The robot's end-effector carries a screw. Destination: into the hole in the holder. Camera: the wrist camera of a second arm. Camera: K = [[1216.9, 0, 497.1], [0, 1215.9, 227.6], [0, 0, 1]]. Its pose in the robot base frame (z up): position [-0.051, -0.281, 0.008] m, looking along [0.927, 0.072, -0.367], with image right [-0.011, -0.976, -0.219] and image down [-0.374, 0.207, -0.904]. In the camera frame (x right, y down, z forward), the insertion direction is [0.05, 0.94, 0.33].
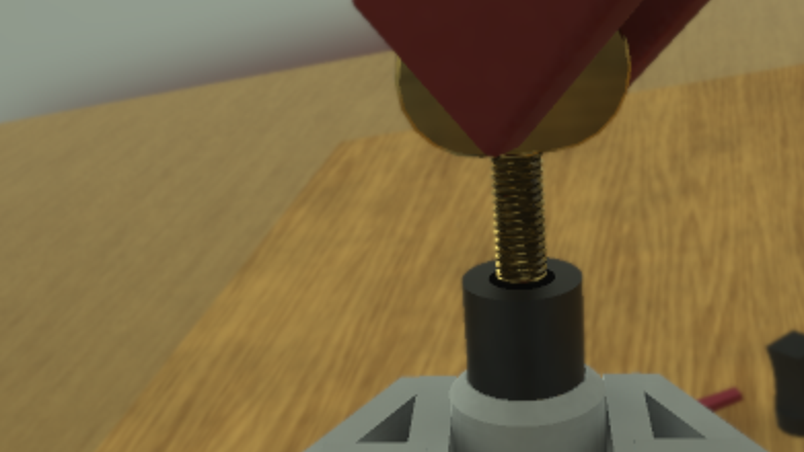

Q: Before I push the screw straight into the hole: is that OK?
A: Yes. It's lined up and straight, so guide it straight in.
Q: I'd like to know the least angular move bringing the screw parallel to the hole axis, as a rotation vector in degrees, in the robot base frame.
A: [0, 0, 0]
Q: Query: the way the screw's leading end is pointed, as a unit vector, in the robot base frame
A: [-0.05, 0.17, -0.98]
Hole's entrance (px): (522, 277)
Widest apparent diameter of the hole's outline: 67 px
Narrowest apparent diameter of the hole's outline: 25 px
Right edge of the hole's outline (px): (555, 275)
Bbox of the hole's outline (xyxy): [488, 265, 555, 290]
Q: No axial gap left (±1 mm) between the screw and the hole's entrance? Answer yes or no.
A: Yes
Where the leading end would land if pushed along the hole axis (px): (522, 277)
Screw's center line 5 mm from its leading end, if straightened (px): (519, 213)
